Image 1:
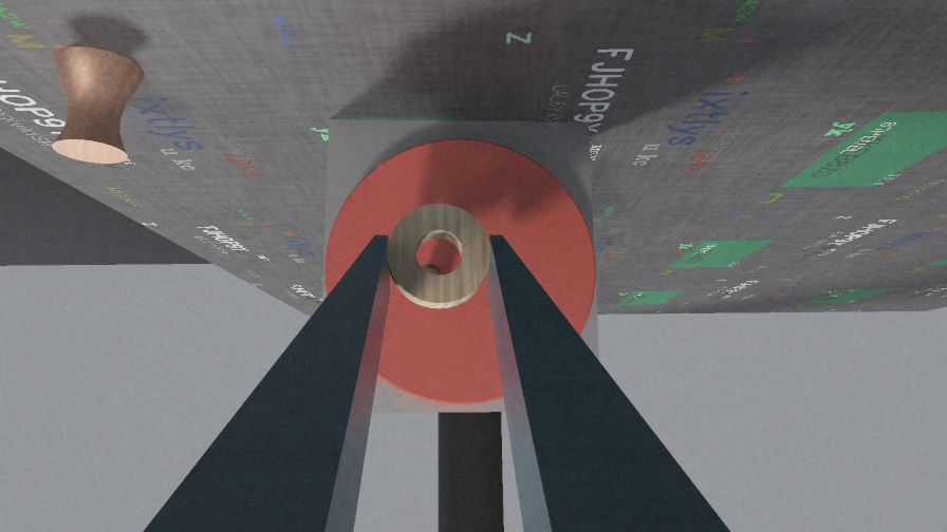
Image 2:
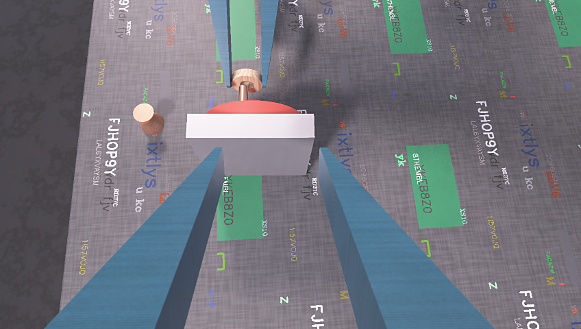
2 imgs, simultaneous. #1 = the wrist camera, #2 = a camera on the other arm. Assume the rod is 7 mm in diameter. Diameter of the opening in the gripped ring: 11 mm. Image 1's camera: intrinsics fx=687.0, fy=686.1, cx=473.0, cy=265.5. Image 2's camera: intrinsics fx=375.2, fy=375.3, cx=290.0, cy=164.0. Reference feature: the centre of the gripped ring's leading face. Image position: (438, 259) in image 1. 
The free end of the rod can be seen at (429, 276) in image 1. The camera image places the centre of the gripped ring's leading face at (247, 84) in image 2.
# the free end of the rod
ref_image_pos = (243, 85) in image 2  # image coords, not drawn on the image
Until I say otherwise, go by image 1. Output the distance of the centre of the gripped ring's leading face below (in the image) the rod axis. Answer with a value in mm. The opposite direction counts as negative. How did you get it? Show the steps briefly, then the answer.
Leading end at (438, 259), rod at (429, 276)
Gap along the axis ≈ 2.8 mm
Pushed straight on, it lands at (438, 262)
Its miss has a component of 14.6 px up in the image
Scale that way ≈ 4.01 px/mm
Offset = 14.6 / 4.01 = 3.6 mm
Answer: -3.6
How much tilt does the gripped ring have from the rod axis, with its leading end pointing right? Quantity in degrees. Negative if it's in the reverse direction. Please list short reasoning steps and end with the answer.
Leading end at (438, 259)
10 mm back along its center line: (440, 247)
If it were straight, that would be at (438, 250)
The difference has a component of 1.5 px right
At about 4.41 px/mm, that's 1.5 / 4.41 = 0.3 mm
Its tail end leans asin(0.3 / 10) = 2° that way, so its leading end points left
Answer: -2
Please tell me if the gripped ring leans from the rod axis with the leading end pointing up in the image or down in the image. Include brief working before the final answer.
Leading end at (438, 259)
10 mm back along its center line: (440, 247)
If it were straight, that would be at (438, 250)
The difference has a component of 3.0 px up in the image
At about 4.29 px/mm, that's 3.0 / 4.29 = 0.7 mm
Its tail end leans asin(0.7 / 10) = 4° that way, so its leading end points down in the image
Answer: down
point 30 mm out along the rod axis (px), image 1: (427, 248)
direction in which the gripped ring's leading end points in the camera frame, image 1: [-0.08, 0.27, 0.96]
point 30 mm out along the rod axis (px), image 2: (244, 51)
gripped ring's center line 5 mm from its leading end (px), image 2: (247, 79)
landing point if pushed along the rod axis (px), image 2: (246, 88)
